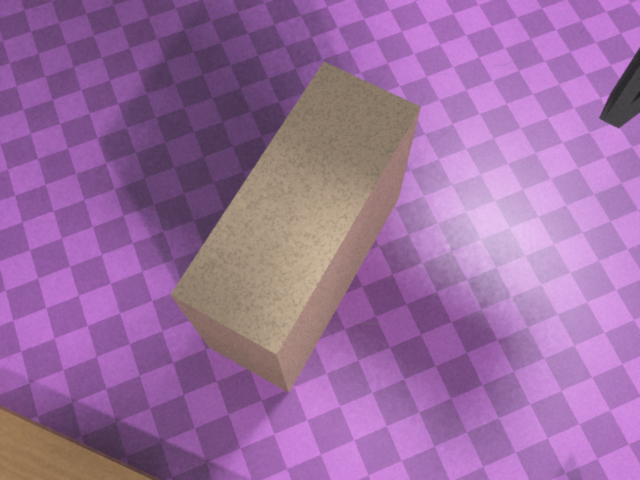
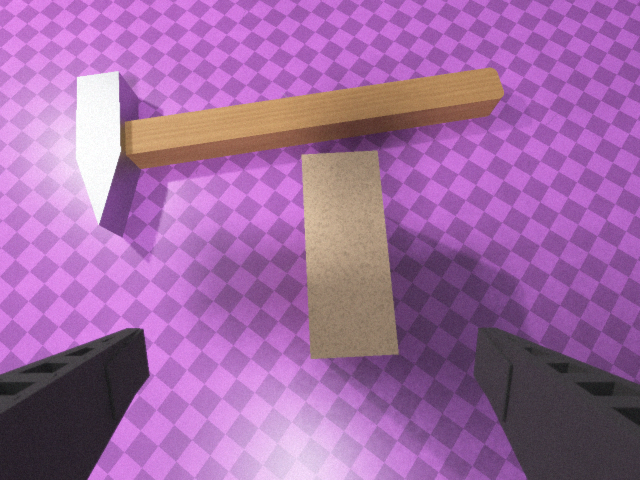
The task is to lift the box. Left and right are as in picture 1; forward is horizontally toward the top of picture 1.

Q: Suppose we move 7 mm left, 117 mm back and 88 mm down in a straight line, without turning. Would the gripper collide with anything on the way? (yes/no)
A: yes
